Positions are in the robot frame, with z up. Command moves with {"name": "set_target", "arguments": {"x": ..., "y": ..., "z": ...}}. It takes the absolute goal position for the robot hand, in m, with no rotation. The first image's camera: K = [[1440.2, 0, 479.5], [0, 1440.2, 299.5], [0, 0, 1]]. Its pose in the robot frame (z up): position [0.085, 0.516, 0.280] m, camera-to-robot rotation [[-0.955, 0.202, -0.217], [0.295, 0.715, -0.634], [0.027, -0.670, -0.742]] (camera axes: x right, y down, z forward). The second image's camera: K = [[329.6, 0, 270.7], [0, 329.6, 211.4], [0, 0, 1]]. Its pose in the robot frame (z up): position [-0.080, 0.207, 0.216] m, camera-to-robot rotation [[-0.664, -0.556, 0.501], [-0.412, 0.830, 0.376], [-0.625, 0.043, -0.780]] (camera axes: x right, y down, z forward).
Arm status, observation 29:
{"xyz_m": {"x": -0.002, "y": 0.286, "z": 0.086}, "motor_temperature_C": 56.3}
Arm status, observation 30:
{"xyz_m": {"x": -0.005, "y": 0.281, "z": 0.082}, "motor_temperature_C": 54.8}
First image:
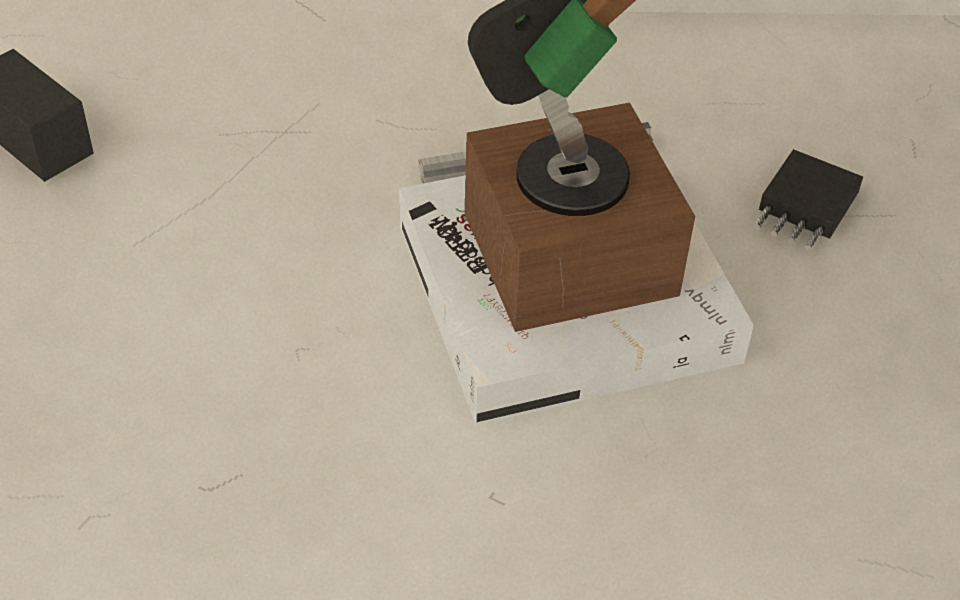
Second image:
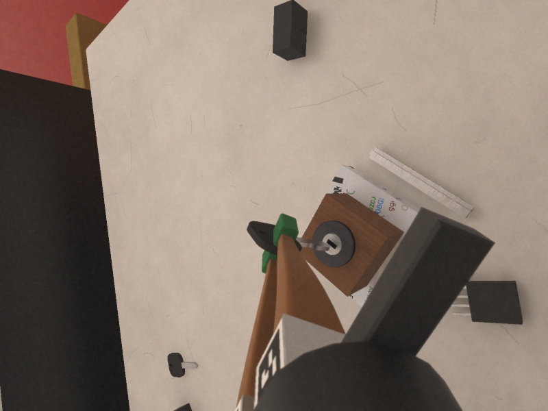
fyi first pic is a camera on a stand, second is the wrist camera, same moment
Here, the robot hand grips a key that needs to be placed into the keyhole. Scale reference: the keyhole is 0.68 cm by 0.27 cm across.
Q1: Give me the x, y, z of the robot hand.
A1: {"x": -0.005, "y": 0.281, "z": 0.082}

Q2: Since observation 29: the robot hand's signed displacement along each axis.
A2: {"x": -0.003, "y": -0.005, "z": -0.004}

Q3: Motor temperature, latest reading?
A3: 54.8 C

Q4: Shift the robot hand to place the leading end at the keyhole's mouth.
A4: {"name": "set_target", "arguments": {"x": -0.004, "y": 0.280, "z": 0.078}}

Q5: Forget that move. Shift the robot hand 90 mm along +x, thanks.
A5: {"name": "set_target", "arguments": {"x": 0.085, "y": 0.281, "z": 0.082}}
